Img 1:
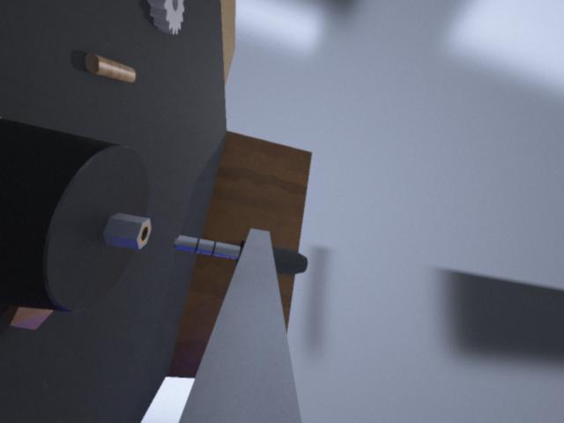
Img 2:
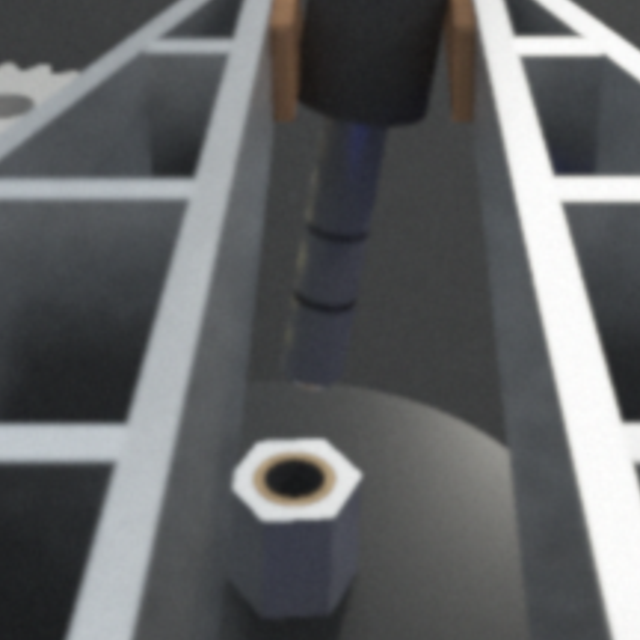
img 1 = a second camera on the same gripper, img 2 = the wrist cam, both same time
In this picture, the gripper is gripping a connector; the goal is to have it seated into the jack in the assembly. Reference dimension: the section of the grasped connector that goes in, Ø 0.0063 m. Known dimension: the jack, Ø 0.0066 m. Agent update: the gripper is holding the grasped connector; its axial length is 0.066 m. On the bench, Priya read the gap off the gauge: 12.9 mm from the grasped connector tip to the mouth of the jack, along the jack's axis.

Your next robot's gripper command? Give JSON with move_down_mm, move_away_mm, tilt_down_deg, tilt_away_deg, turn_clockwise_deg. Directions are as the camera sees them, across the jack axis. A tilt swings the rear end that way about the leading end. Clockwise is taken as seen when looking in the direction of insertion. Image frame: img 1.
{"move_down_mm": -1.2, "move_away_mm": -0.8, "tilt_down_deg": -1, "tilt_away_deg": -9, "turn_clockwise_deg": 0}
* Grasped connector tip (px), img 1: (175, 241)
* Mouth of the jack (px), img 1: (144, 233)
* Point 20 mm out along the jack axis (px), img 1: (191, 241)
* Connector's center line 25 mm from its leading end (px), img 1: (230, 251)
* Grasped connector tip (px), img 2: (310, 377)
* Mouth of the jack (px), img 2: (294, 478)
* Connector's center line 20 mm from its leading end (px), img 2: (342, 196)
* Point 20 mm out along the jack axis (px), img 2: (297, 315)
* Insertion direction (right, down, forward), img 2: [-0.03, 0.93, 0.38]
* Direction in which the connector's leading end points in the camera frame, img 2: [-0.17, 0.94, 0.28]
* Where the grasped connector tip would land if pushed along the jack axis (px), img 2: (307, 481)
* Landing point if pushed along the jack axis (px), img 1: (144, 236)

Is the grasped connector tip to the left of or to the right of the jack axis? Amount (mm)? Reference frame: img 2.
1.4 mm right

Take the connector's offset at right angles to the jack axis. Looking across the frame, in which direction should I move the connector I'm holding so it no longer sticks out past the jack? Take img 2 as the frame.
To the left.
